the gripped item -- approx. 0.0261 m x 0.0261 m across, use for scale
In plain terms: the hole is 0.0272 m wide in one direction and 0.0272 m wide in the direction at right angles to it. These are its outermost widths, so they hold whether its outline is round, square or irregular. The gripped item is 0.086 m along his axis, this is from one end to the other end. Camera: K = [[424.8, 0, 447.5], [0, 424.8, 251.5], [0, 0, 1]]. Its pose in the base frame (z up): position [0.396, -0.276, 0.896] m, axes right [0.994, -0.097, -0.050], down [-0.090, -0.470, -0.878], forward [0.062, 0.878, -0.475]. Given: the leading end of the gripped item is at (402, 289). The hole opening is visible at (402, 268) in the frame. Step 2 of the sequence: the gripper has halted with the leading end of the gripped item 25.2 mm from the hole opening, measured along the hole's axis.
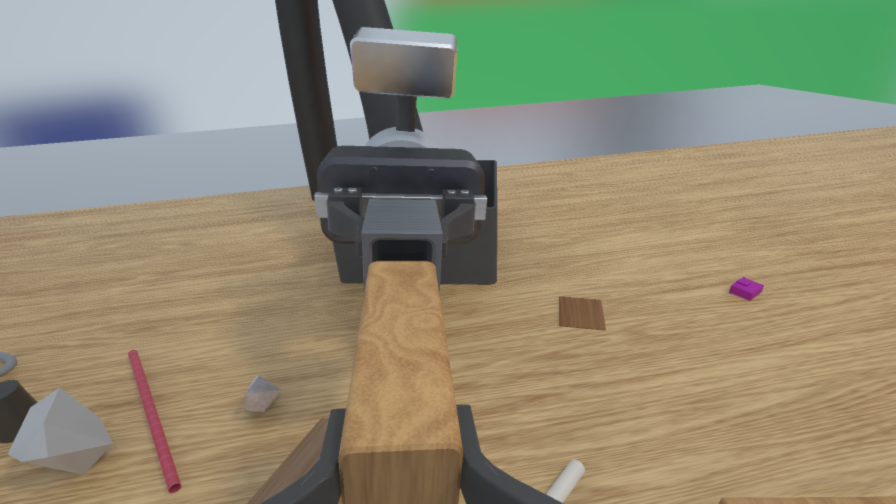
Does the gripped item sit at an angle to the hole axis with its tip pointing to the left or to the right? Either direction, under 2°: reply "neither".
neither
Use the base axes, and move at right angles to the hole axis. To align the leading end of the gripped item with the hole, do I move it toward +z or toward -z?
-z
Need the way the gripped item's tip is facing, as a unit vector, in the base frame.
[0.00, 1.00, -0.05]
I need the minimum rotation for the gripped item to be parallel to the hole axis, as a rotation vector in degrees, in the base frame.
[0, 0, 0]
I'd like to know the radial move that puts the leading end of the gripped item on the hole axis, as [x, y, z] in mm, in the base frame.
[-0.4, -0.2, -3.6]
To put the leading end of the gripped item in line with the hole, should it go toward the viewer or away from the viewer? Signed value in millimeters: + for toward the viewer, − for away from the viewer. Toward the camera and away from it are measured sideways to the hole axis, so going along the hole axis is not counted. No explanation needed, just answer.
-3.6
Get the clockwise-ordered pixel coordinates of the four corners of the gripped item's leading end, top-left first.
(370, 262), (433, 262), (431, 315), (372, 315)
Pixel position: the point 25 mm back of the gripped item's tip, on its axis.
(402, 326)
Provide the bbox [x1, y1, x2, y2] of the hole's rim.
[371, 241, 432, 294]
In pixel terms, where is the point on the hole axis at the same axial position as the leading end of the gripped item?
(402, 297)
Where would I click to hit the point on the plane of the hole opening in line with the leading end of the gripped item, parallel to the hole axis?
(402, 261)
